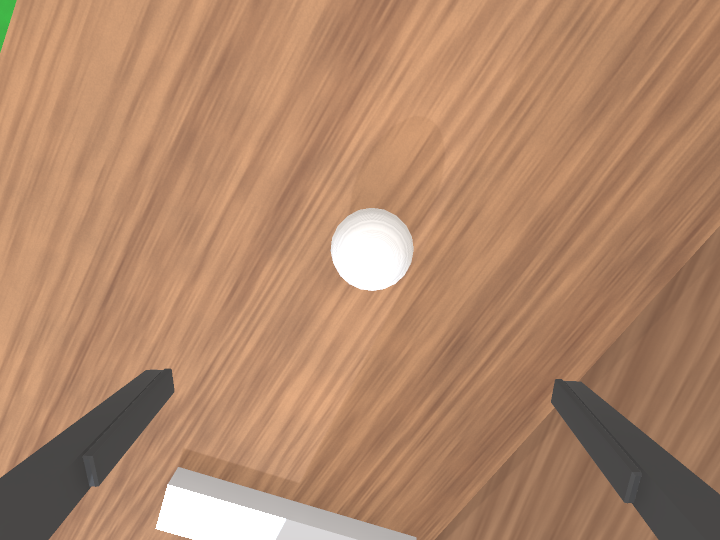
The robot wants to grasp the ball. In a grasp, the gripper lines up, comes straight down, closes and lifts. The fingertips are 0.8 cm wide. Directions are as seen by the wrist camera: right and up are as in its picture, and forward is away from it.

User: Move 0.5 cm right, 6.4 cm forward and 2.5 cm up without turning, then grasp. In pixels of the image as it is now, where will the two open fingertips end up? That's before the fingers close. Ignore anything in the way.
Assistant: [253, 283] and [492, 289]

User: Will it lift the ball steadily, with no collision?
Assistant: No.

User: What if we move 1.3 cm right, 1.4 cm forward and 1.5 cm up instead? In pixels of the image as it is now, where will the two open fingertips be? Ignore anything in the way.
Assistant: [234, 320] and [570, 328]

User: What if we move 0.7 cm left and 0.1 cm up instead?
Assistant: [148, 375] and [526, 385]

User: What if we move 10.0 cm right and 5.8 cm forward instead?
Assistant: [468, 342] and [718, 348]

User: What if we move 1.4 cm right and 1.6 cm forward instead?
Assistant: [238, 367] and [570, 376]

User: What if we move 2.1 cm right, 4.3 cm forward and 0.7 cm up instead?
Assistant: [278, 332] and [551, 339]

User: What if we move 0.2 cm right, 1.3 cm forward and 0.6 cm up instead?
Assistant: [199, 350] and [537, 359]

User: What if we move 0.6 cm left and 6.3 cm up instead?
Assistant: [153, 157] and [531, 165]
